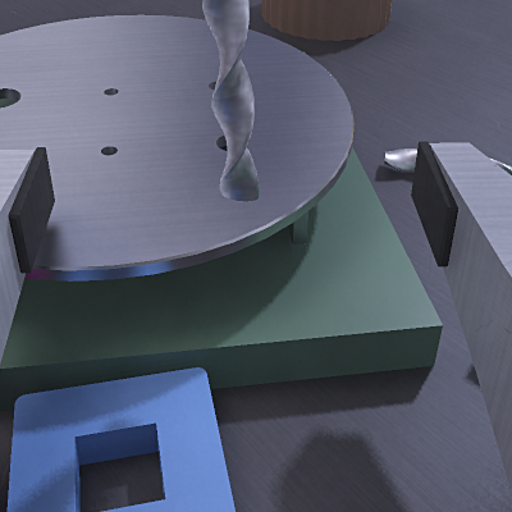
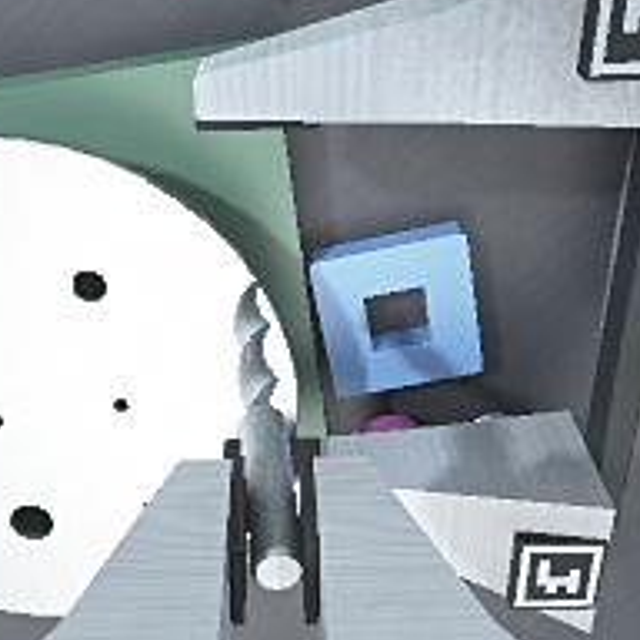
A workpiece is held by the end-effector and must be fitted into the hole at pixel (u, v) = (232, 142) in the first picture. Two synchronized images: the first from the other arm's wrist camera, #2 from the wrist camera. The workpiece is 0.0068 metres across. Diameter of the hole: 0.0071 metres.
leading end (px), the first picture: [239, 194]
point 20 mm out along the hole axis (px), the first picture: [232, 59]
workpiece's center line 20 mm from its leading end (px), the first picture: [232, 98]
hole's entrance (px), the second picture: [89, 286]
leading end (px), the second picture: [249, 297]
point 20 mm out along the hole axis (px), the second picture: [69, 332]
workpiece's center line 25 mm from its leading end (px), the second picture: [257, 371]
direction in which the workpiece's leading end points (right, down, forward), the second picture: [-0.07, -0.57, 0.82]
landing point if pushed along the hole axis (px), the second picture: [251, 277]
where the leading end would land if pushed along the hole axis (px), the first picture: [239, 235]
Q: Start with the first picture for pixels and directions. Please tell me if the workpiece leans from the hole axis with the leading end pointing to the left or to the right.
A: right
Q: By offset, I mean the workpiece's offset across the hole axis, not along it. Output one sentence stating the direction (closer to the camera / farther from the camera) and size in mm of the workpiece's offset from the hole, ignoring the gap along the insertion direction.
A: The workpiece is 30.9 mm closer to the camera.
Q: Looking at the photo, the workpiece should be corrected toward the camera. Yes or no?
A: No
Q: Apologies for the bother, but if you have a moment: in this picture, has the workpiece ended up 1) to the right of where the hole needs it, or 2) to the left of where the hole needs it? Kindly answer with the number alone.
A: 1
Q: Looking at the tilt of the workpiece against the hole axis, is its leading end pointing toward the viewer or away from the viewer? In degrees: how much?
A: 5° away
